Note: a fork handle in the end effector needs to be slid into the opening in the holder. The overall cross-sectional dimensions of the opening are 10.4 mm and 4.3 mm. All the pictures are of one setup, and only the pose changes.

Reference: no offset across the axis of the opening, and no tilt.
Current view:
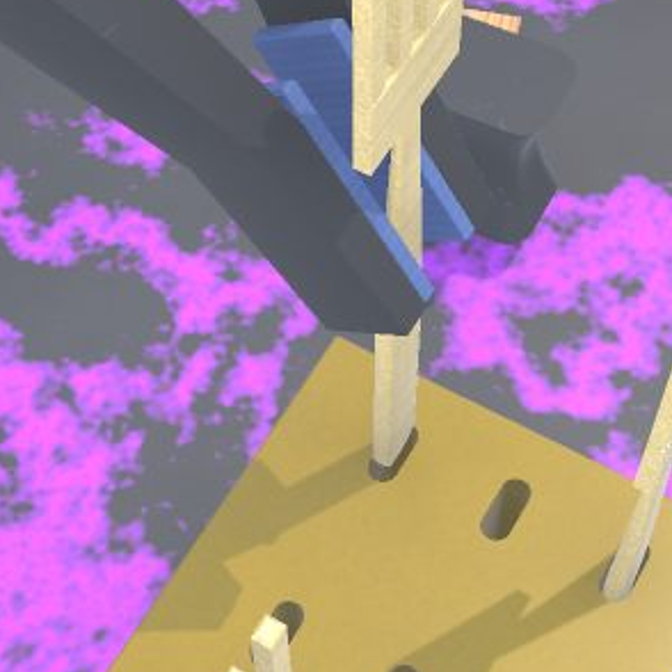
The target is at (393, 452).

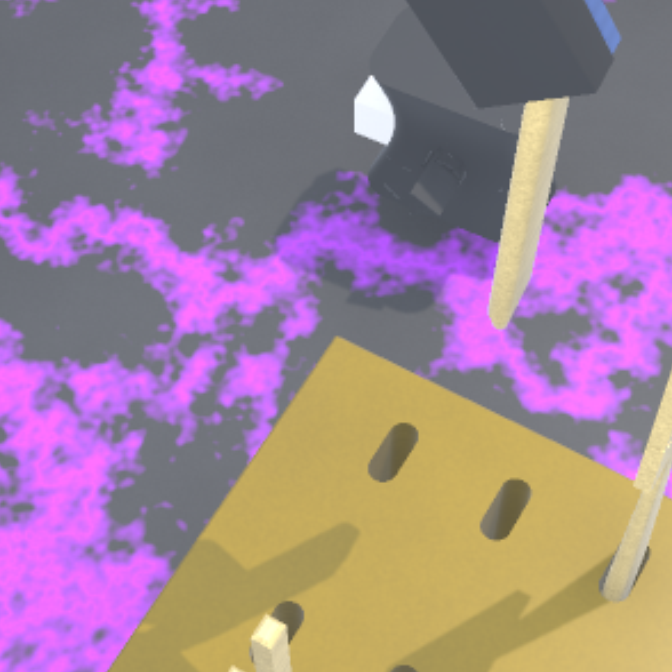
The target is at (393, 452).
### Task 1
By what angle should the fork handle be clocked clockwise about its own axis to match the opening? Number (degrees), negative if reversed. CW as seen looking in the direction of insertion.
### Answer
5
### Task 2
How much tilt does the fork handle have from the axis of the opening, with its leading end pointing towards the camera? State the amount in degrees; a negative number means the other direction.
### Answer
2
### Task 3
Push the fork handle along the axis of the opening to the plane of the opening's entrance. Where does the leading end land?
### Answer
(482, 469)
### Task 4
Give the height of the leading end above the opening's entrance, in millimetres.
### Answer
41.3 mm

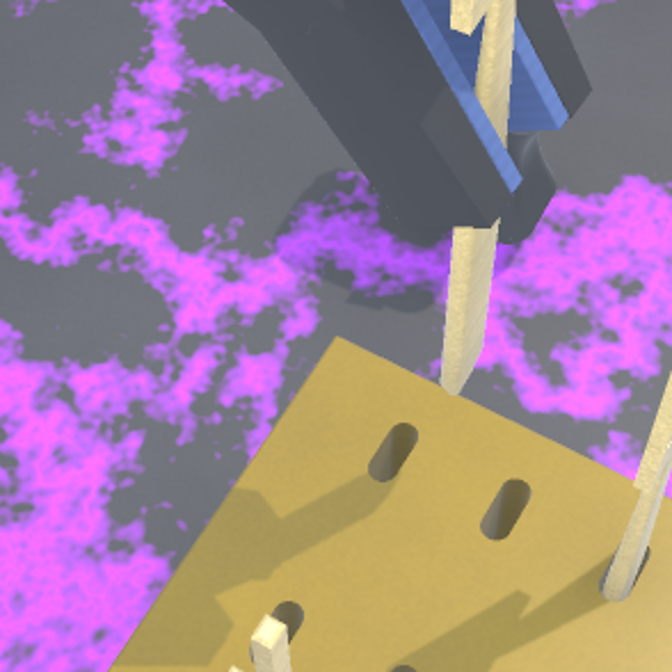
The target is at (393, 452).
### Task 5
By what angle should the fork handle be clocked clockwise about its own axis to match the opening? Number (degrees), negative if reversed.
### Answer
2
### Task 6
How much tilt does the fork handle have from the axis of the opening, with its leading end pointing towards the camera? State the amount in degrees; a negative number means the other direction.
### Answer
0
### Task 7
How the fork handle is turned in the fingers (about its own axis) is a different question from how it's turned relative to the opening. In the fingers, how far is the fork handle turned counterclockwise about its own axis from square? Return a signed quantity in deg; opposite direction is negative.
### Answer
4
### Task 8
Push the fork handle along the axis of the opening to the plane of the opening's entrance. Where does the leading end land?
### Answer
(452, 448)
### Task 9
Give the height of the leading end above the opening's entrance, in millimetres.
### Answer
19.6 mm

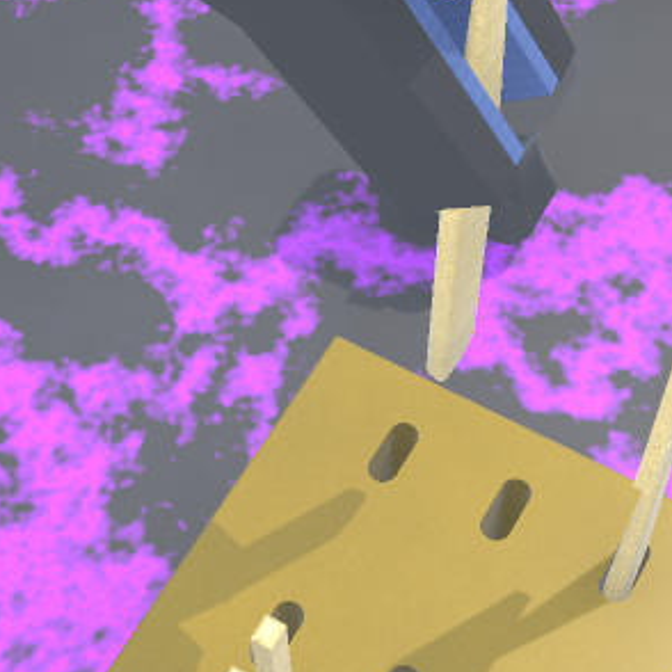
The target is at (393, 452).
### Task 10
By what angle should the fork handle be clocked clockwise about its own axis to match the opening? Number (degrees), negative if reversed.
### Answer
-2
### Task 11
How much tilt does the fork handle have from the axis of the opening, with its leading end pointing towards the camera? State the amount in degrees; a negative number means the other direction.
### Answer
0
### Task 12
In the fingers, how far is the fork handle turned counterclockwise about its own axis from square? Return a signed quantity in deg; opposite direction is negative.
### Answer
-9
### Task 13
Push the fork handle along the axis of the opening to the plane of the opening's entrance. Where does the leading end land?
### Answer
(439, 460)
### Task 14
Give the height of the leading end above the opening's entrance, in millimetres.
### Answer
26.5 mm

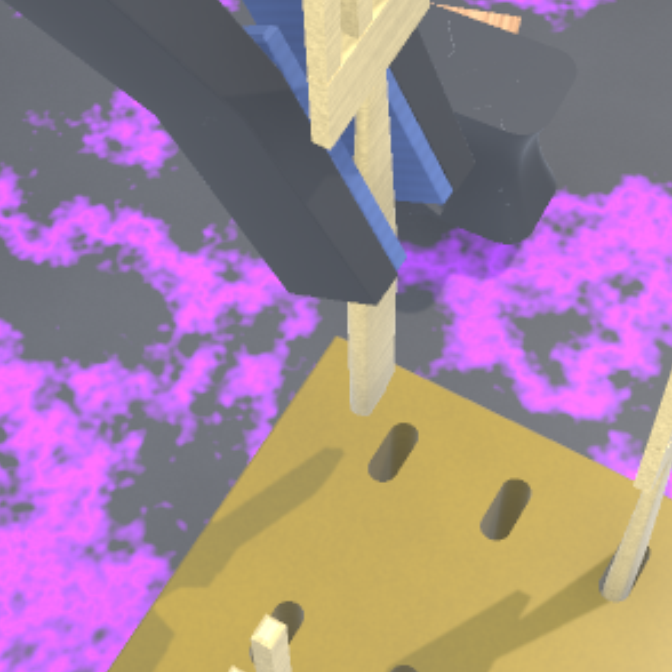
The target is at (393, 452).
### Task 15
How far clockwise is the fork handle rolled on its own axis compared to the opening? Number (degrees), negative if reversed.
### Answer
1
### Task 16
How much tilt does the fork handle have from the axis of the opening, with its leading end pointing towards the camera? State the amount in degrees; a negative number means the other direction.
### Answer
-5
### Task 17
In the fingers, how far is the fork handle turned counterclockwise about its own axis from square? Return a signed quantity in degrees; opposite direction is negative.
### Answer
0
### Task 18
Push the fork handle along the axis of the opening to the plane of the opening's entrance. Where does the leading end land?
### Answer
(371, 441)
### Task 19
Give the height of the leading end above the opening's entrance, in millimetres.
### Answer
12.2 mm
